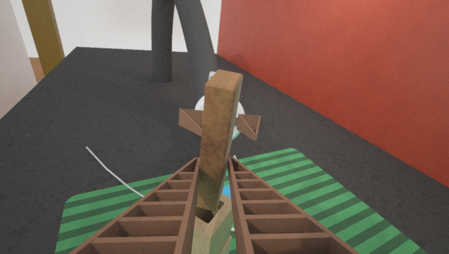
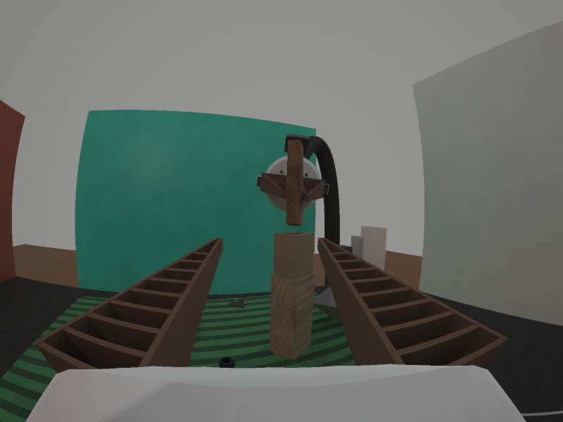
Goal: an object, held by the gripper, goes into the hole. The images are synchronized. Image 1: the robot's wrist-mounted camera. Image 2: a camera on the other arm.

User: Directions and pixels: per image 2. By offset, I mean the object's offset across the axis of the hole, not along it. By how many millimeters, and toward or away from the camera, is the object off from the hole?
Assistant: 1.7 mm toward the camera.

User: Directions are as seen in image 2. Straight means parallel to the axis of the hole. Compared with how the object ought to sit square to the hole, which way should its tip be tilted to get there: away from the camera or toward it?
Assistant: Away from the camera

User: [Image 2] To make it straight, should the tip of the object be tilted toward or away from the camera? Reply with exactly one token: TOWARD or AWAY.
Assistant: AWAY
